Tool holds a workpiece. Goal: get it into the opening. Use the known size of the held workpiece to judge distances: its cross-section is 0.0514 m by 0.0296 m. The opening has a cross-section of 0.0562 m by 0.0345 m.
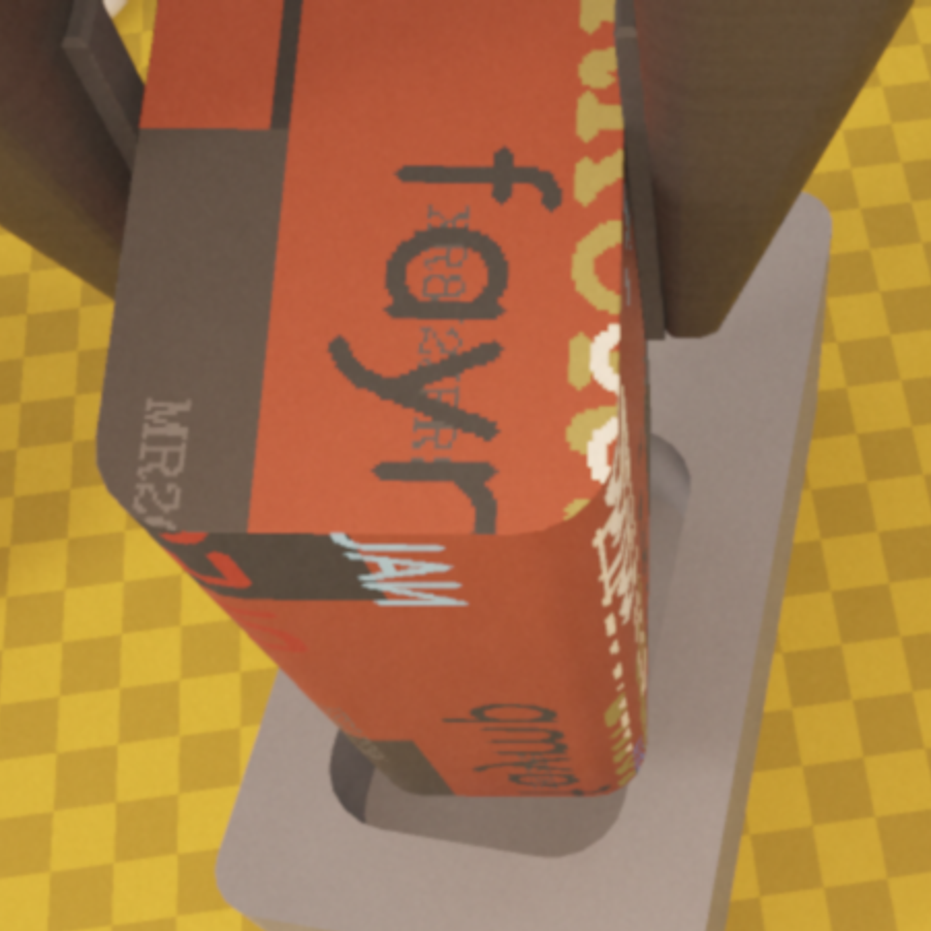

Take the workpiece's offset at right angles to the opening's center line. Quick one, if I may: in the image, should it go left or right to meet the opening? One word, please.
left

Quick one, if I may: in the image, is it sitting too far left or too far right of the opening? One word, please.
right

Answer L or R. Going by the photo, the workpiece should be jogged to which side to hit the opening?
L

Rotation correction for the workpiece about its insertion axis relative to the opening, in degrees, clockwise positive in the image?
+10.2

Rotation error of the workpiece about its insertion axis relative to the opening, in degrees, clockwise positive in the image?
-10.2

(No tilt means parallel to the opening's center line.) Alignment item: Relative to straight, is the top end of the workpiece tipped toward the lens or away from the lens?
The top end is tipped 7.2° toward the lens.

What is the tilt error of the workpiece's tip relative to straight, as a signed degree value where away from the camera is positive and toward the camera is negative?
+7.2°
